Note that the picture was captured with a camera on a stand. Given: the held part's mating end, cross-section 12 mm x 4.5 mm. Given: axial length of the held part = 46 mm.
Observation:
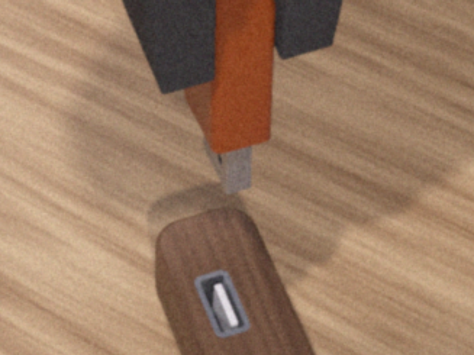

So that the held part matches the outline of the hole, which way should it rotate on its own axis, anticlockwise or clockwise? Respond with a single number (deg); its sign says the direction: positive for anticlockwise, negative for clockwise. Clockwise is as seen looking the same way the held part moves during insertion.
0
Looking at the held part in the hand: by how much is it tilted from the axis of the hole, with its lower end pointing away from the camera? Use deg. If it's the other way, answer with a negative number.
-8
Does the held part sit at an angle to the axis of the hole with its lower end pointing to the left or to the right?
right
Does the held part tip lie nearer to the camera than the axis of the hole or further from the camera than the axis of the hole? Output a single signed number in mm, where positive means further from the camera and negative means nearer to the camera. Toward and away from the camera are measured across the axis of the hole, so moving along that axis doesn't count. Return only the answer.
2.5
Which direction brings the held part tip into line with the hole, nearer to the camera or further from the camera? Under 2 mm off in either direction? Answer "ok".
nearer
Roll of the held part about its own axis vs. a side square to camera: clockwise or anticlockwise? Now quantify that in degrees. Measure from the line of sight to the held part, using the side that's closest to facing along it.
20 degrees anticlockwise
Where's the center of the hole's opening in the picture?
(222, 303)
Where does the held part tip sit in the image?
(227, 168)
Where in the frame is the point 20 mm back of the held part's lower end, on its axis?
(227, 82)
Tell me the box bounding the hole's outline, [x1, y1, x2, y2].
[199, 274, 245, 333]
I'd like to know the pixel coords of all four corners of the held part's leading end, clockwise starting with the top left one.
(203, 148), (227, 141), (251, 188), (226, 195)
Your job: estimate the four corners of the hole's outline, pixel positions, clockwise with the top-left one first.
(199, 281), (222, 274), (245, 326), (221, 333)
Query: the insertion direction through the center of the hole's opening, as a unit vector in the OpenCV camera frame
[0.03, 0.48, 0.88]
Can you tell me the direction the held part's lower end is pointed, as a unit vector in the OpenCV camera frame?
[0.06, 0.60, 0.80]
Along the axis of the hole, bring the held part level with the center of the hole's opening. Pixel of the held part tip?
(218, 292)
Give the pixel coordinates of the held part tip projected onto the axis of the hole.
(231, 180)
